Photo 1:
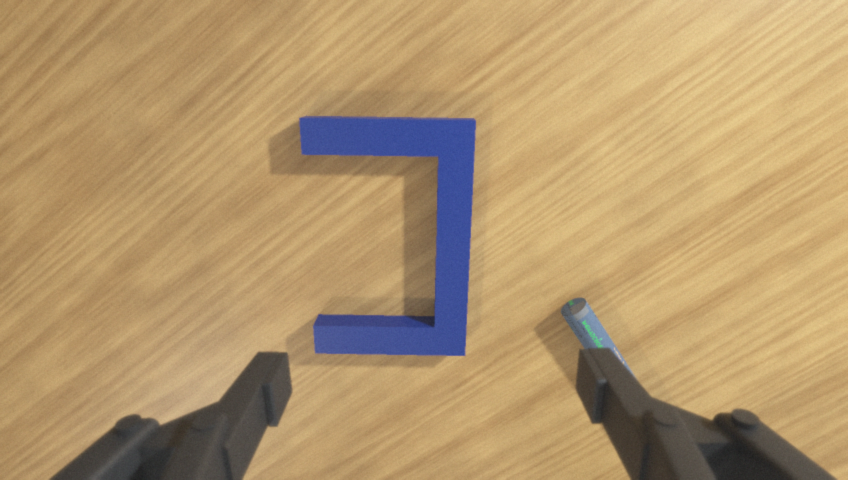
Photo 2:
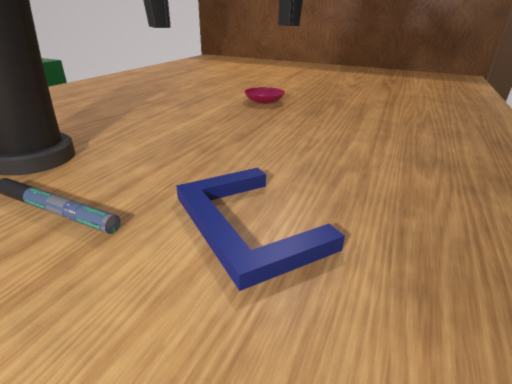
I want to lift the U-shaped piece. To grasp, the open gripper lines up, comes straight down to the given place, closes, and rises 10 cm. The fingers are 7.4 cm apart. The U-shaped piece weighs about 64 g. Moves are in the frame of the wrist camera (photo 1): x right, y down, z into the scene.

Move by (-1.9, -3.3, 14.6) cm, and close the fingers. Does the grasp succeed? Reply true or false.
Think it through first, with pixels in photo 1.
Open fingertips: (329, 242) and (460, 240)
Their height above the table: 0.4 cm
Way in: a finger hits the U-shaped piece at (465, 236).
Answer: false
